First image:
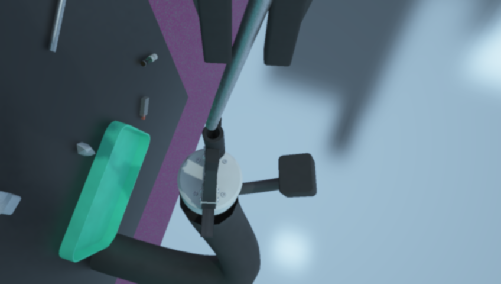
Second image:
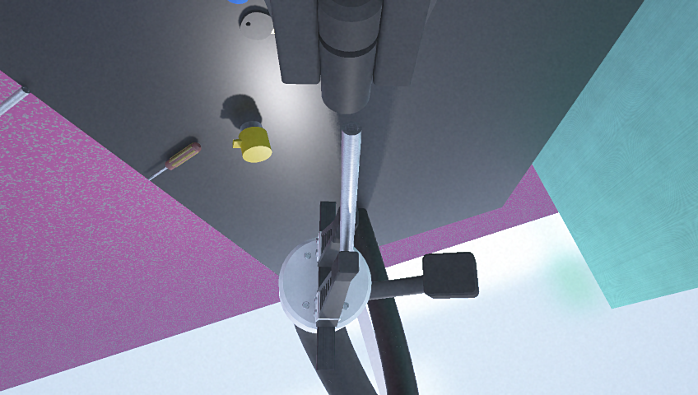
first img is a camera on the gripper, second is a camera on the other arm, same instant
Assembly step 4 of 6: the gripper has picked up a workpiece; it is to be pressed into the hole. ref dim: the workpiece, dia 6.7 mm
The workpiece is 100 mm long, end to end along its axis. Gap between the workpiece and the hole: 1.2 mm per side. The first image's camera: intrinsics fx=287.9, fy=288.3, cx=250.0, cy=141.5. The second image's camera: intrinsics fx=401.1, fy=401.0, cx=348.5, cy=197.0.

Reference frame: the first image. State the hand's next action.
Swing the workpiece's back end 13 degrees to the left and 3 degrees further from the camera, pivoting on its tip. Shift the workpiece 3 mm further from the camera. Then guide it straight in.
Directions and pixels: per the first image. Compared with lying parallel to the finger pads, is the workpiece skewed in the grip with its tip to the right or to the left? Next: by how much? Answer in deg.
13 degrees left
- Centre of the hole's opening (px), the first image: [212, 132]
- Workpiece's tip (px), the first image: [211, 124]
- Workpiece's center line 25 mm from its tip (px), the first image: [219, 105]
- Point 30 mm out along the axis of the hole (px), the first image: [209, 110]
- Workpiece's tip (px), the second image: [351, 128]
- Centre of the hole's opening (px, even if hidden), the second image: [345, 94]
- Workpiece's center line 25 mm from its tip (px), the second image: [349, 175]
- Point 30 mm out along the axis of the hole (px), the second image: [343, 146]
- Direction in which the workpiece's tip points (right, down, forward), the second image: [0.03, -0.58, -0.81]
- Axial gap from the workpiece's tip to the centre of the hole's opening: 17 mm
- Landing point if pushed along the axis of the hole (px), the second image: [354, 95]
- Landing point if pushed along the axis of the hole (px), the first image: [213, 136]
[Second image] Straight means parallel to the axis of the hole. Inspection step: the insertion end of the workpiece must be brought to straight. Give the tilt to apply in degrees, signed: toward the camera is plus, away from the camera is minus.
13°
